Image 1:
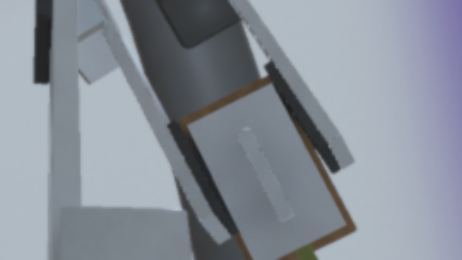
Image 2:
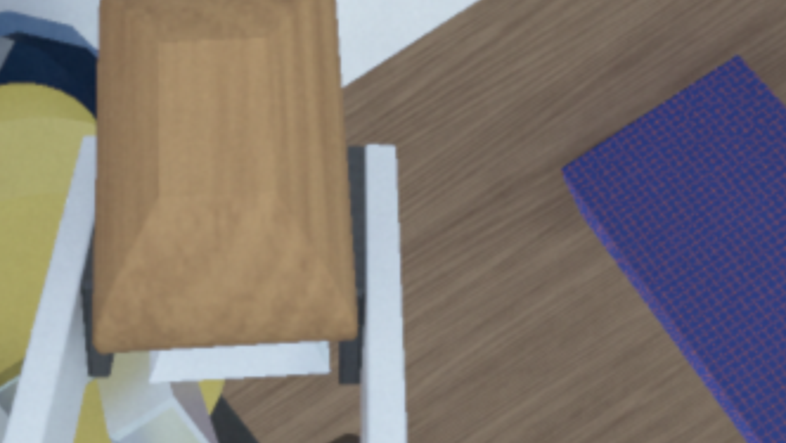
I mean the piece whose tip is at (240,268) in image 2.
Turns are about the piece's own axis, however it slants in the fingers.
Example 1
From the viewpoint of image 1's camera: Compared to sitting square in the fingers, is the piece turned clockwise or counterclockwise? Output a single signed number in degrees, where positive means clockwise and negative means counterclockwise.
5
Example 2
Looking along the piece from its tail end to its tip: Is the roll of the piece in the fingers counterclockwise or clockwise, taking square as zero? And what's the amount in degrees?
Counterclockwise, 5°
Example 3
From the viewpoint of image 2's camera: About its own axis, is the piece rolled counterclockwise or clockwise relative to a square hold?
Counterclockwise
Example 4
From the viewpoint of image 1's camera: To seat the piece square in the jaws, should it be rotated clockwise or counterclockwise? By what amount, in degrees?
Counterclockwise, 5°
